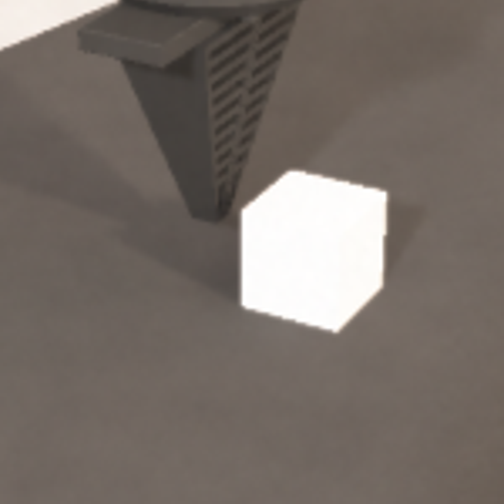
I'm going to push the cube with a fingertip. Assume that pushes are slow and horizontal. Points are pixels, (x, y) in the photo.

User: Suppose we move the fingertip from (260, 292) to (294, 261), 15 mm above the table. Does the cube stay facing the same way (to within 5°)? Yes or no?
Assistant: Yes
